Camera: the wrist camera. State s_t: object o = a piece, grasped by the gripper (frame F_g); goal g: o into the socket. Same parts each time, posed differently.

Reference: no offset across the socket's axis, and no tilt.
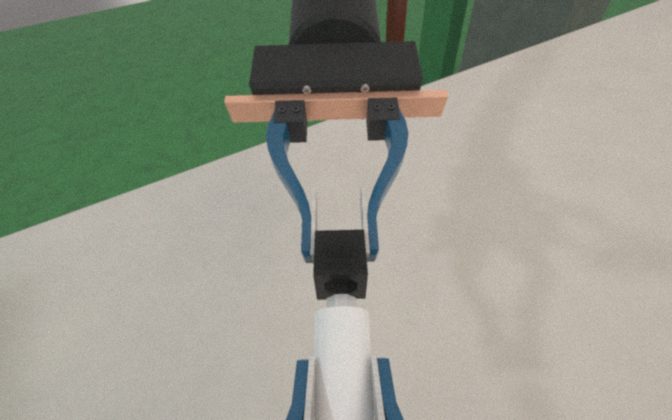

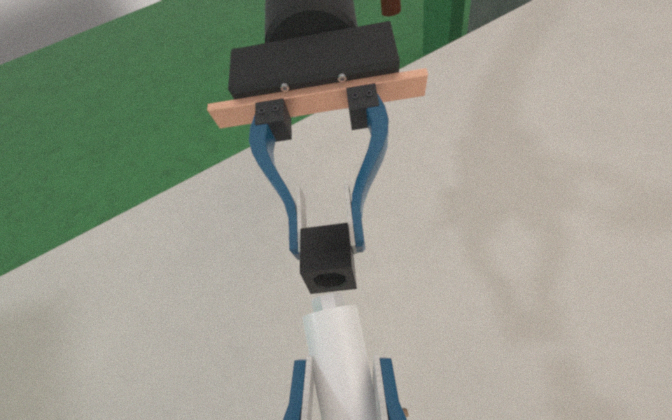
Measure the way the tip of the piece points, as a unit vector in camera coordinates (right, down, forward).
[-0.21, -0.88, 0.43]
